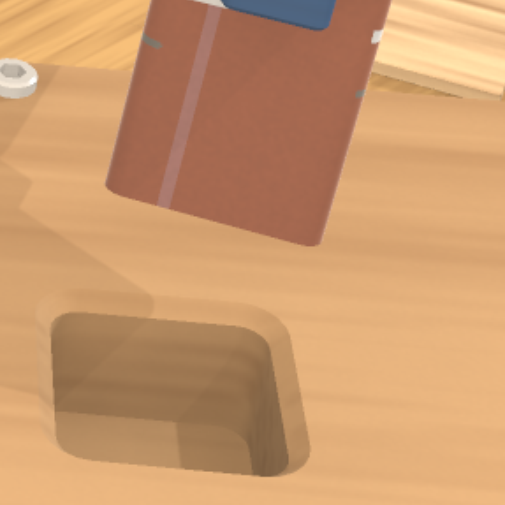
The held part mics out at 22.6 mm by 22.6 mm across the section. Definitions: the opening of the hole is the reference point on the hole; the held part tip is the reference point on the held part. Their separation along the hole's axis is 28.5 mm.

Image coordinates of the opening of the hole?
x=168, y=377
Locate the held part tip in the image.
x=219, y=177
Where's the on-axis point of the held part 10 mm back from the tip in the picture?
x=242, y=93
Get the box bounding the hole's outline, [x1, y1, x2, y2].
[51, 296, 295, 467]
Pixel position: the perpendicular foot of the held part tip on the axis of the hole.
x=205, y=176
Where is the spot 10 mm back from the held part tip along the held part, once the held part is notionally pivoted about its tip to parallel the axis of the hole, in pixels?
x=233, y=101
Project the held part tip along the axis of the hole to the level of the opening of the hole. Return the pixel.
x=181, y=379
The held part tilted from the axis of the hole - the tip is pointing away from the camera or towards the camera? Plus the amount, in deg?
12° towards
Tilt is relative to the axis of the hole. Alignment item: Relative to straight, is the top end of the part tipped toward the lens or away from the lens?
The top end is tipped 12° away from the lens.
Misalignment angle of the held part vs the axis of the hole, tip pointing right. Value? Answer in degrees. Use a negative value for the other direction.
-4
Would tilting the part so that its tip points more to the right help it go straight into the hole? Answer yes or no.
yes
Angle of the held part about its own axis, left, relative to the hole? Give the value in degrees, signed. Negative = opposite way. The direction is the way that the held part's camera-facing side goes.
12
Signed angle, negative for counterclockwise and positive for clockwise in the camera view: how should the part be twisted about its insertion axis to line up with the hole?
-12°
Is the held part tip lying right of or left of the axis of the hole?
right
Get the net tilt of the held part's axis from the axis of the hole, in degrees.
12
